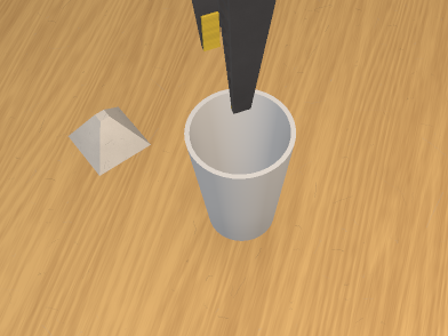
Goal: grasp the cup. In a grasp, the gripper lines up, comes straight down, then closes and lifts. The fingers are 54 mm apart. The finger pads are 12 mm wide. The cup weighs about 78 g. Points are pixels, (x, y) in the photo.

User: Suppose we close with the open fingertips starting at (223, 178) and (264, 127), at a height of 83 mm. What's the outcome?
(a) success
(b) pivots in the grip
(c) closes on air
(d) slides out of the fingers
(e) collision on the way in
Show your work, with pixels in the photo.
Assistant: Way in: a finger hits the cup at (275, 103).
Answer: e
